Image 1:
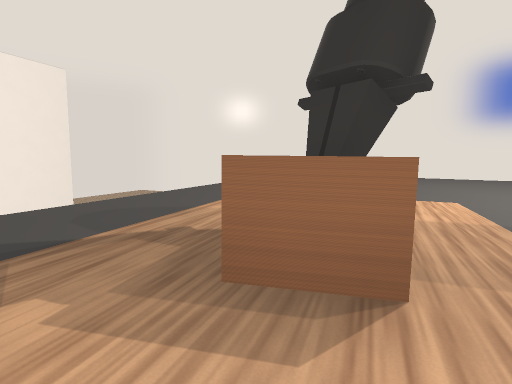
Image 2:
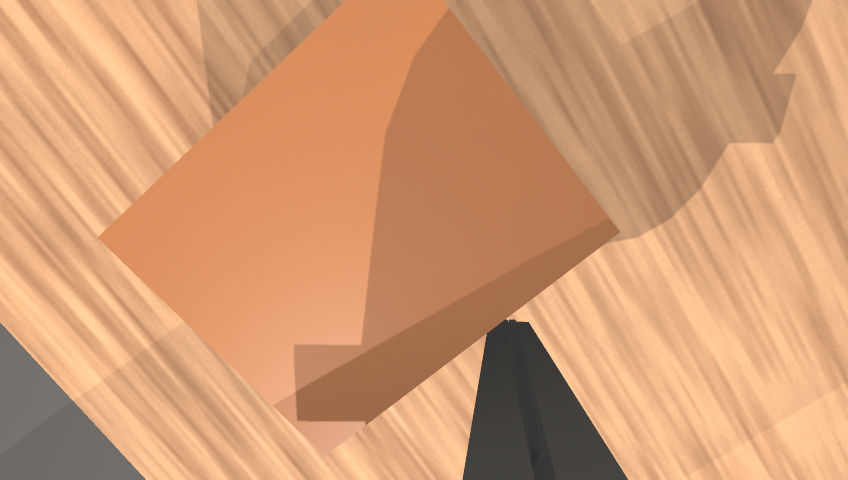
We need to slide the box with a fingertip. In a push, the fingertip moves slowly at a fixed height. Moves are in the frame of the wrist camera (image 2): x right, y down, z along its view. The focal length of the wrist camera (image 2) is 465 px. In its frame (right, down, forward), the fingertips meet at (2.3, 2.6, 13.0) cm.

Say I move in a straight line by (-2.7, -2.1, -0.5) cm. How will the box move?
It slides, and turns clockwise by about 10° (seen from above).
